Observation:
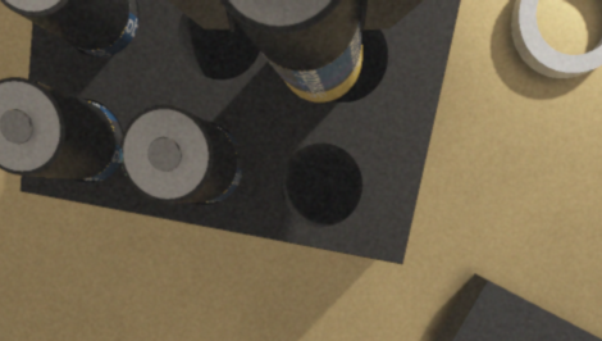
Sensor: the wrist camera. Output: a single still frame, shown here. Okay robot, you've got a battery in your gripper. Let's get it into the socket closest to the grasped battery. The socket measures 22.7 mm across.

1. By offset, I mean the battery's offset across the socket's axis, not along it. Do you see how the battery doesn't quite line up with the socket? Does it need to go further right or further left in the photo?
It needs to go further right.
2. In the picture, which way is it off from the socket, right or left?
left
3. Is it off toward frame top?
No
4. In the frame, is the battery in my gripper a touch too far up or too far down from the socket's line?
down
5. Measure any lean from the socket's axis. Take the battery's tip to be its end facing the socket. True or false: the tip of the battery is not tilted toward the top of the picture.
False
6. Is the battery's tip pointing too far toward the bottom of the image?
No
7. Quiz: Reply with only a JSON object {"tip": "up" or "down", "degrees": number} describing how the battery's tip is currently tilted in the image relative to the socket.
{"tip": "up", "degrees": 2}
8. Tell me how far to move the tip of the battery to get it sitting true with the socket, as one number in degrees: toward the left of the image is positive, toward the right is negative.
2°
